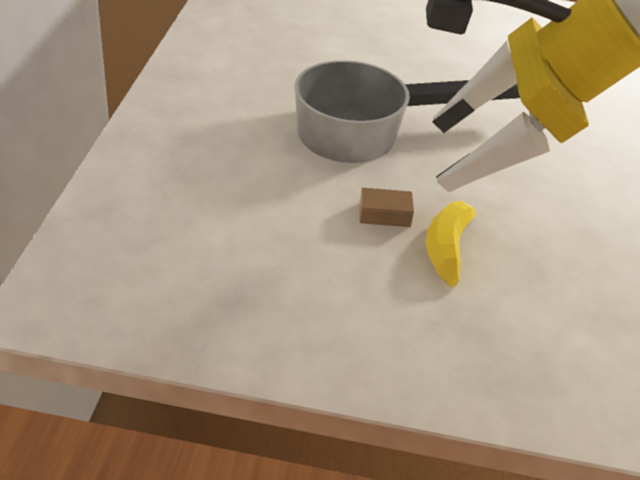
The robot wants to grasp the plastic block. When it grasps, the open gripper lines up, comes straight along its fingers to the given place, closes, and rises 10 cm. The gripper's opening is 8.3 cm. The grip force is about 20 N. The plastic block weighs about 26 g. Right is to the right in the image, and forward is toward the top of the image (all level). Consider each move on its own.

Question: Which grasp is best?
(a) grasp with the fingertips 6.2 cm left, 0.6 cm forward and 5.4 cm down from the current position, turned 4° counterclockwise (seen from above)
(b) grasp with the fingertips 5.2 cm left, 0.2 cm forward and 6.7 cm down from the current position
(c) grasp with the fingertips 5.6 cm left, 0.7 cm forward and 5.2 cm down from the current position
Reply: (b)

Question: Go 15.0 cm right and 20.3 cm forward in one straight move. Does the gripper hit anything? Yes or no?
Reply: No

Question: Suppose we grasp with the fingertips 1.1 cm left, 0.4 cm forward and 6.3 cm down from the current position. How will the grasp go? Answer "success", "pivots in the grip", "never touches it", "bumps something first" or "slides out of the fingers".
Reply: bumps something first

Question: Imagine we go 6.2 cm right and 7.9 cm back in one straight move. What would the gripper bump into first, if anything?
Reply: Nothing
